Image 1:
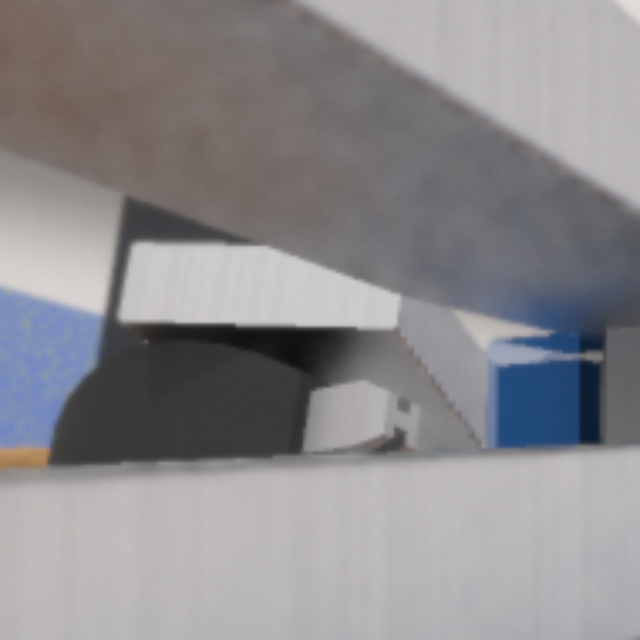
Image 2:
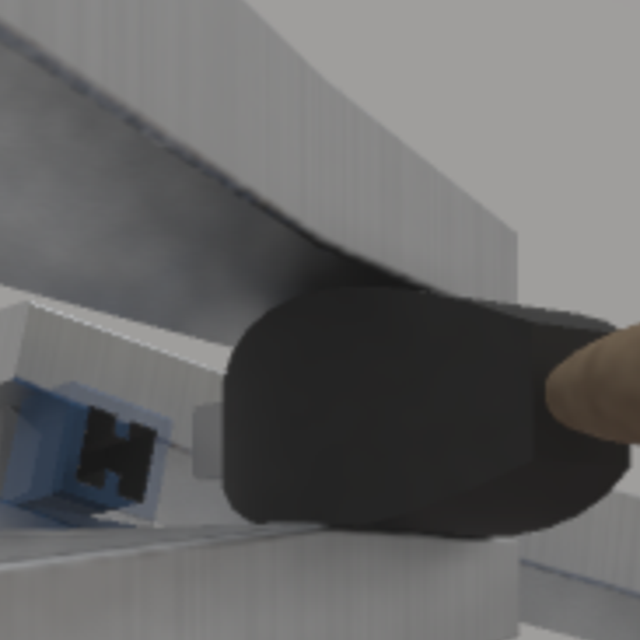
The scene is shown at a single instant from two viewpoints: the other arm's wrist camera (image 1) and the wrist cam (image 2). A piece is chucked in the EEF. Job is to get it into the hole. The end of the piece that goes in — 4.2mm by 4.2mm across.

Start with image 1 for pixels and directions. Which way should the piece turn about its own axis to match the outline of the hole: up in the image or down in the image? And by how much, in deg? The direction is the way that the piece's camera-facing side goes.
down, 15.2 degrees

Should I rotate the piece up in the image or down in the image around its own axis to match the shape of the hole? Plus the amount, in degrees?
down, 15.2 degrees

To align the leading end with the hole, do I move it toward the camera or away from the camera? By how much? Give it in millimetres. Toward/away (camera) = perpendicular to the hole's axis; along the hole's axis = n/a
away, 1.6 mm

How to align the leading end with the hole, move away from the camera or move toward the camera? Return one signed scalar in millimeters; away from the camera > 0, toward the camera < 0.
+1.6

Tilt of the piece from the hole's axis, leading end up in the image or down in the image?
up
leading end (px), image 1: (401, 420)
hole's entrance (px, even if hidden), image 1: (524, 410)
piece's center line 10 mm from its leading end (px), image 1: (288, 441)
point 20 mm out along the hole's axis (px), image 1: (289, 424)
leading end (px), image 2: (211, 446)
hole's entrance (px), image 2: (117, 455)
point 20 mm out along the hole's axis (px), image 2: (310, 397)
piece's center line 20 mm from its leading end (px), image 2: (428, 417)
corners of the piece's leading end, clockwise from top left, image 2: (191, 422), (231, 424), (231, 471), (191, 469)
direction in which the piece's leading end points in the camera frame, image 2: [-0.63, 0.02, 0.78]
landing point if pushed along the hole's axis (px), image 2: (136, 468)
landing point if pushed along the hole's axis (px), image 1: (507, 414)

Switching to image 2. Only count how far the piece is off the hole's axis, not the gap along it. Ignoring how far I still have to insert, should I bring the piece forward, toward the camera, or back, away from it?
I should bring it forward.
